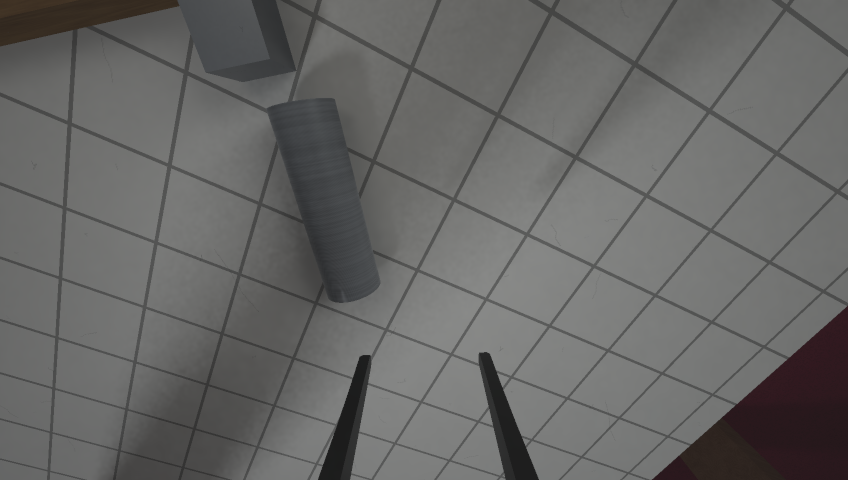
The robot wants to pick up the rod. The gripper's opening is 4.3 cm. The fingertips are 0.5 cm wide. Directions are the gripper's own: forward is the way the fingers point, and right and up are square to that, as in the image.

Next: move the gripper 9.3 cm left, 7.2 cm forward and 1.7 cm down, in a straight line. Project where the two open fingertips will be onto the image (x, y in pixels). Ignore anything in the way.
[246, 301] and [313, 300]

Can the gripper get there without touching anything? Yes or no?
No
